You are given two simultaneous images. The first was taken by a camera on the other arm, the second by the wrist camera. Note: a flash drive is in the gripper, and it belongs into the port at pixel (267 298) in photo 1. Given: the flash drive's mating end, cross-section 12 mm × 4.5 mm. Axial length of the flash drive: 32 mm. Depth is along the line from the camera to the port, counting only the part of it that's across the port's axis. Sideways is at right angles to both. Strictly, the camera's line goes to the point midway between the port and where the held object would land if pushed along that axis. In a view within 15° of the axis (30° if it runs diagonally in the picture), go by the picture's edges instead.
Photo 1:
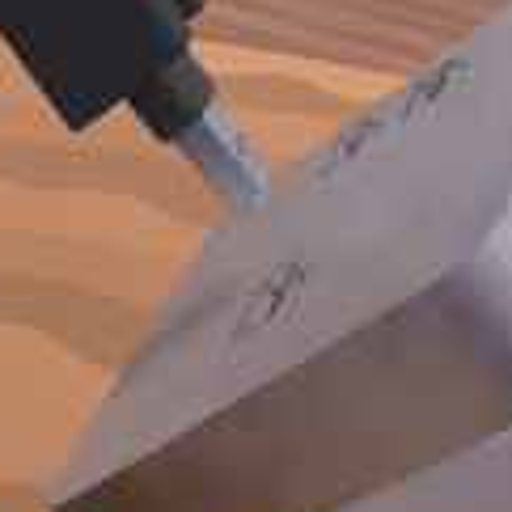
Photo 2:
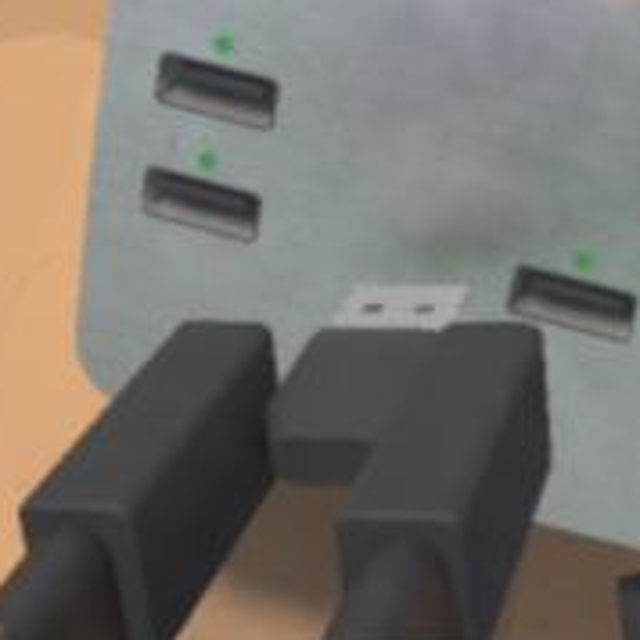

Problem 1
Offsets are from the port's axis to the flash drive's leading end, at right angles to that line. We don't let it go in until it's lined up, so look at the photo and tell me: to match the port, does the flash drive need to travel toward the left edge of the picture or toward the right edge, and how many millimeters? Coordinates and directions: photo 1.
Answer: Toward the left edge, 6.6 mm
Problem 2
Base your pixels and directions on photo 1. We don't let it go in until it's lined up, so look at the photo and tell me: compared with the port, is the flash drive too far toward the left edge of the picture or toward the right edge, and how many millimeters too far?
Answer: Toward the right edge, 6.6 mm
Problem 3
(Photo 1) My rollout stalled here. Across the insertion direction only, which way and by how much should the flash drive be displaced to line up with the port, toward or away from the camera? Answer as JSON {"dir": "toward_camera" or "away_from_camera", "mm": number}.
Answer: {"dir": "toward_camera", "mm": 13.9}
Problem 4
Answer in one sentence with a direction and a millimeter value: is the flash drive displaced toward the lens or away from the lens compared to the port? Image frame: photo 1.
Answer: It is displaced 13.9 mm away from the lens.
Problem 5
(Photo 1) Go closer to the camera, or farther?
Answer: Closer.
